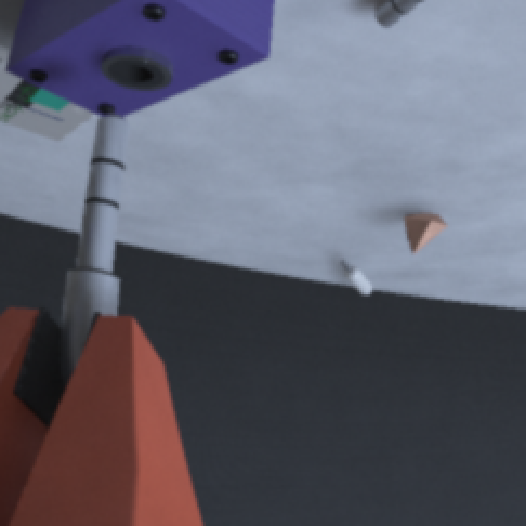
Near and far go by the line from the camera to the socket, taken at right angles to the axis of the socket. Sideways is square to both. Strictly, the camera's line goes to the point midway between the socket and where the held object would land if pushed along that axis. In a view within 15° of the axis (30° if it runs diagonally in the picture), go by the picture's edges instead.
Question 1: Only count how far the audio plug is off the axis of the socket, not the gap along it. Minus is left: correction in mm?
2.7 mm

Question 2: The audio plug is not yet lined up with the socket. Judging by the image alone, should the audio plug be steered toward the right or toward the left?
Toward the right

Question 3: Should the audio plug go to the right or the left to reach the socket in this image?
The right
